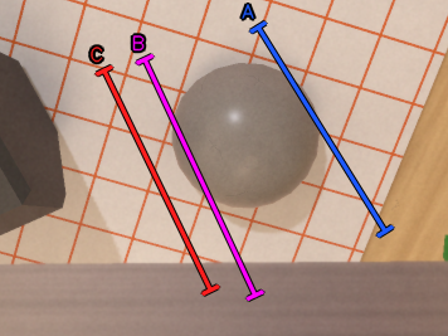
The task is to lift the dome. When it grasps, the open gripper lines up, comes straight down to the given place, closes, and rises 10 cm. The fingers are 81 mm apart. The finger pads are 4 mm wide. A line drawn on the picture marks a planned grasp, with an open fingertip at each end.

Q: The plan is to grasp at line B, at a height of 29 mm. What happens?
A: The fingers miss it, and close on air.
